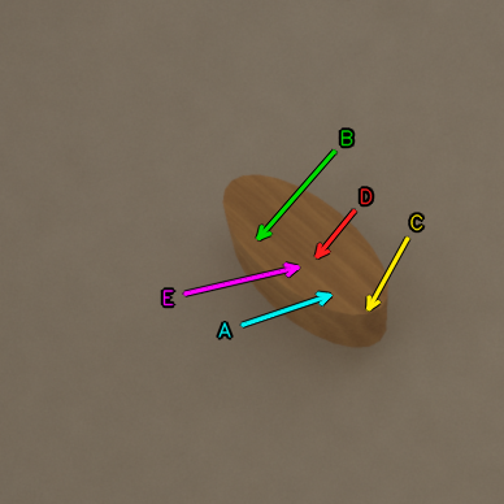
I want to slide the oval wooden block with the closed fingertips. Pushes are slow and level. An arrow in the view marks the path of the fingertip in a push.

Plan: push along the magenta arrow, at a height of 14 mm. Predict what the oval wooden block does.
It slides along with almost no turn.
